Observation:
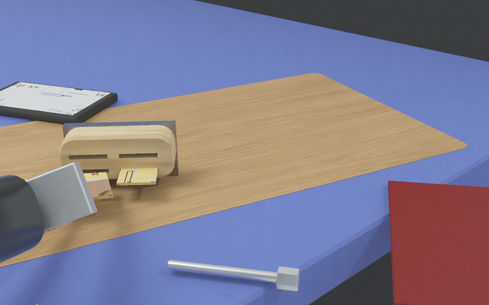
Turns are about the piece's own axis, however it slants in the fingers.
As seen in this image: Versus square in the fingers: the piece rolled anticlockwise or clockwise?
clockwise
